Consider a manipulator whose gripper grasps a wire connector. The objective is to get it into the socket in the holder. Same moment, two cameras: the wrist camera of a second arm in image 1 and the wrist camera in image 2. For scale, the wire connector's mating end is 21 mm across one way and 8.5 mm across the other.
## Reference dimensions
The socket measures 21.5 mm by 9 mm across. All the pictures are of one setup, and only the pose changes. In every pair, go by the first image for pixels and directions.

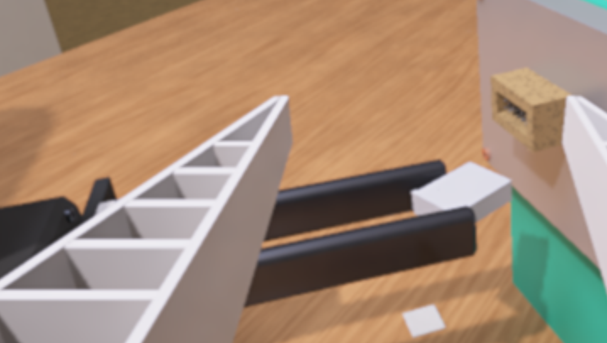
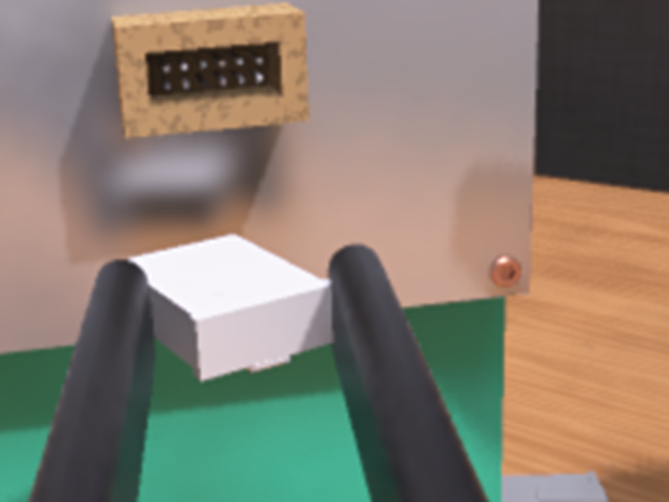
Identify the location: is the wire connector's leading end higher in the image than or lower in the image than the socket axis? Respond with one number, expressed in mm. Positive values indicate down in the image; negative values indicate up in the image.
21.7

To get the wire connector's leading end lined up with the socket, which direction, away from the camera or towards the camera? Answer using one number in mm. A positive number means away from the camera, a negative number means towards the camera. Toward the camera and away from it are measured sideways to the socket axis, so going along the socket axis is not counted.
-23.3
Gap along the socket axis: 4.5 mm

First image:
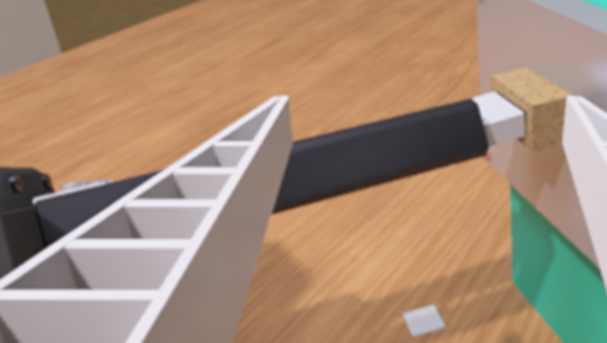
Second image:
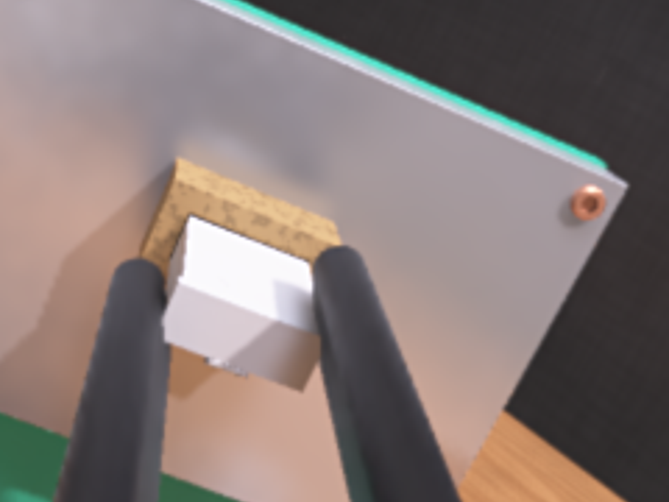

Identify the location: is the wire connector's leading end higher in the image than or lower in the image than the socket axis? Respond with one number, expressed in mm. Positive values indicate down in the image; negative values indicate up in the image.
0.0

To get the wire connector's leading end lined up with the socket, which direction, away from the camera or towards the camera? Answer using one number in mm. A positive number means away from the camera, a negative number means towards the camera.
0.0
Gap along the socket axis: 0.4 mm
